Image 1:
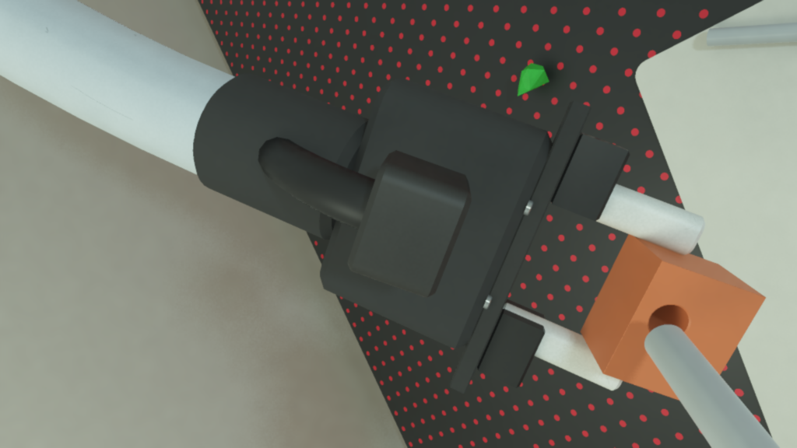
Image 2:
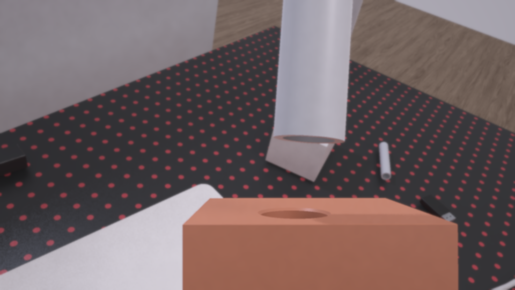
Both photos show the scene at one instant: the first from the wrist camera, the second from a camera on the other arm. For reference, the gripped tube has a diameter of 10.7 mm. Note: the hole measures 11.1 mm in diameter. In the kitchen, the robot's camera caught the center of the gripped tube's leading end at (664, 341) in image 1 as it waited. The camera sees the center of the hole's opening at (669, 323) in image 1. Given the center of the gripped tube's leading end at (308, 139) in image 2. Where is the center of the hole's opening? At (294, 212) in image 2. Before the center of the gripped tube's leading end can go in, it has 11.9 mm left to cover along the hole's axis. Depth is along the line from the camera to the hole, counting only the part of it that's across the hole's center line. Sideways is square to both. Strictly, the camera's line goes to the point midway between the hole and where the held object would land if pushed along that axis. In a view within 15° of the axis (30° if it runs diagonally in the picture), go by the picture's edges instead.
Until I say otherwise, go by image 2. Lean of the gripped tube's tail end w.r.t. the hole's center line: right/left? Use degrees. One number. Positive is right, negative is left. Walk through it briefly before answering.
Leading end at (308, 139)
20 mm back along its center line: (316, 11)
If it were straight, that would be at (308, 7)
The difference has a component of 8.9 px right
At about 6.57 px/mm, that's 8.9 / 6.57 = 1.4 mm
Its tail end leans asin(1.4 / 20) = 4° that way, so its leading end points left
Final answer: 4
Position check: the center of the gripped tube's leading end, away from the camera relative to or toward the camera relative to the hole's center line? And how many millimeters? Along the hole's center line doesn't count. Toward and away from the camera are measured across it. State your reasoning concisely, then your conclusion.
Image 2: leading end at (308, 139), hole at (294, 212)
Image 1: leading end at (664, 341), hole at (669, 323)
Let g be the gap along the axis, d the offset away from image 2's camera, and s the offset to the right in image 2
s ≈ 2.3 mm
In image 2 it looks 10.9 mm out along the axis: 0.99 g + 0.15 d = 10.9
In image 1 it looks 3.1 mm out along the axis: 0.55 g + 0.78 d + 0.3 s = 3.1
Solving: g = 11.8 mm, d = -5.2 mm
Final answer: Toward, 5.2 mm
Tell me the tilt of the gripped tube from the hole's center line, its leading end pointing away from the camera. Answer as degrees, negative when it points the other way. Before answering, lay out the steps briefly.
If it were straight, the gripped tube would be seen about 92° from end-on
It's seen about 96° from end-on
Its tail end leans 96 - 92 = 4° away from the camera, so its leading end points toward the camera
Final answer: -4
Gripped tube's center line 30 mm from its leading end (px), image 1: (724, 420)
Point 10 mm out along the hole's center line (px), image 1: (684, 339)
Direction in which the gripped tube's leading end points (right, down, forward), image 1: [0.03, -0.37, 0.93]
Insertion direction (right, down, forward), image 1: [0.07, -0.28, 0.96]
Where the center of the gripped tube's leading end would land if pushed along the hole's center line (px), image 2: (308, 218)
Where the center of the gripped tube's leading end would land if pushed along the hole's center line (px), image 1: (648, 321)
